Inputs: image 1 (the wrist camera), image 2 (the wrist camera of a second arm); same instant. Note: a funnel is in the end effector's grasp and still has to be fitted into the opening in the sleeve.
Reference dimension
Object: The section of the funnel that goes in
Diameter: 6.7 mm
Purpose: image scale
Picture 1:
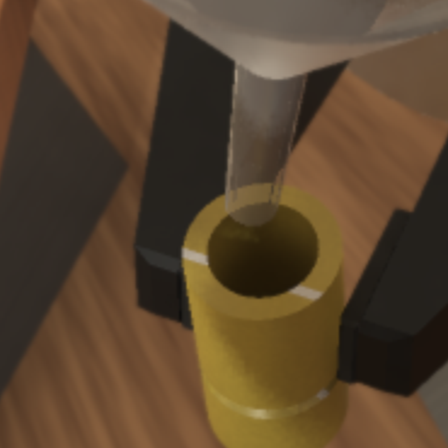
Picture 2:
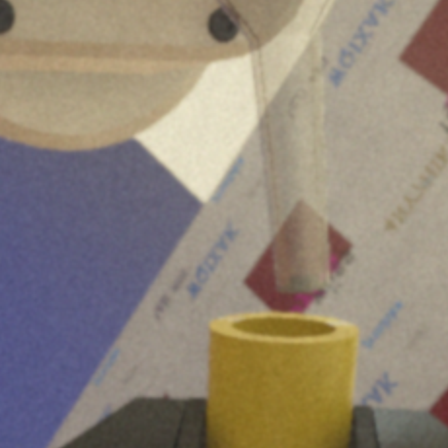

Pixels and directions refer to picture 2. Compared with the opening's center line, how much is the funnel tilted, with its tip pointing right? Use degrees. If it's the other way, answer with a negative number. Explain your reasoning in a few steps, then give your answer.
Tip at (303, 286)
20 mm back along its center line: (287, 79)
If it were straight, that would be at (317, 77)
The difference has a component of 29.5 px left
At about 10.37 px/mm, that's 29.5 / 10.37 = 2.8 mm
Its back end leans asin(2.8 / 20) = 8° that way, so its tip points right
Answer: 8

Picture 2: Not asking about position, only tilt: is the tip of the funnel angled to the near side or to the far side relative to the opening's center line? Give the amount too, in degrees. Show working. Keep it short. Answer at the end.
If it were straight, the funnel would be seen about 81° from end-on
It's seen about 78° from end-on
Its back end leans 81 - 78 = 3° to the near side, so its tip points to the far side
Answer: 3 deg to the far side

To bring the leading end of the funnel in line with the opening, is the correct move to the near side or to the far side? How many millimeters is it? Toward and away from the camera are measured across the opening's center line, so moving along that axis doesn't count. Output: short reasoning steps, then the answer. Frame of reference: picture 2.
Picture 2: tip at (303, 286), opening at (283, 326)
Picture 1: tip at (251, 202), opening at (262, 249)
Let g be the gap along the axis, d the offset away from picture 2's camera, and s the offset to the right in picture 2
s ≈ 1.8 mm
In picture 2 it looks 4.2 mm out along the axis: 0.98 g + 0.19 d = 4.2
In picture 1 it looks 4.7 mm out along the axis: 0.56 g - 0.72 d + 0.4 s = 4.7
Solving: g = 4.7 mm, d = -1.9 mm
Answer: 1.9 mm to the far side
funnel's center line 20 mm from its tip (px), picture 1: (270, 76)
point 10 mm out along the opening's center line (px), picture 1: (256, 190)
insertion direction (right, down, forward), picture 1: [0.00, 0.74, 0.67]
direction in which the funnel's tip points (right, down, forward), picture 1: [-0.15, 0.73, 0.67]
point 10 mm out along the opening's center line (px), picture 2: (289, 231)
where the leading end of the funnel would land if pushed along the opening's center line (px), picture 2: (300, 330)
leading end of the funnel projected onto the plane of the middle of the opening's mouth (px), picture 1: (254, 229)
